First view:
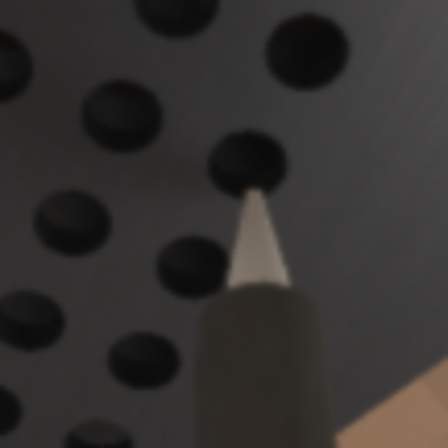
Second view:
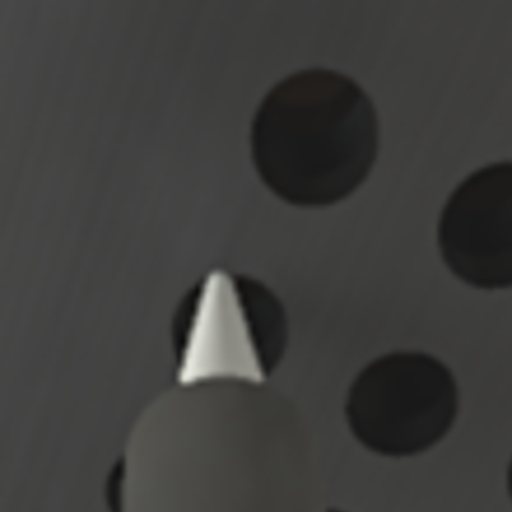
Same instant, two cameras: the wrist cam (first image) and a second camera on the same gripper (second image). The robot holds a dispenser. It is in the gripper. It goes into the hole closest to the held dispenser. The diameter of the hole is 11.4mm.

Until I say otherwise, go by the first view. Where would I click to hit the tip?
(253, 195)
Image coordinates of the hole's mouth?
(247, 165)
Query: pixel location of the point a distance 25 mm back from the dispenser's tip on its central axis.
(258, 299)
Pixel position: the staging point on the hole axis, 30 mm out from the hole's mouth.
(254, 289)
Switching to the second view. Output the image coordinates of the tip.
(219, 283)
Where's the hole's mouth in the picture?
(230, 333)
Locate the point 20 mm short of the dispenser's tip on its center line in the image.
(221, 390)
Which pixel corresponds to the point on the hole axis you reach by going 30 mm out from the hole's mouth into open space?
(232, 505)
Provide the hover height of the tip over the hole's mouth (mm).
0.2
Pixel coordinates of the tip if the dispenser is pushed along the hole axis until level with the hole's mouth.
(219, 283)
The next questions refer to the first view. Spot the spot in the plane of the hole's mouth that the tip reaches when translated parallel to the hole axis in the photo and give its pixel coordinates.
(253, 195)
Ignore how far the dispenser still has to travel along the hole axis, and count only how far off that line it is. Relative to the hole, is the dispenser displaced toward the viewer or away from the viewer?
Away from the viewer
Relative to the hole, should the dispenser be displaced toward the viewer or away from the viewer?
Toward the viewer
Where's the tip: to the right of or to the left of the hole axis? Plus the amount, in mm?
0.6 mm right
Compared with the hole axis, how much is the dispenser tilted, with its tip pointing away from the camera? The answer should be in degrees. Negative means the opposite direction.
0
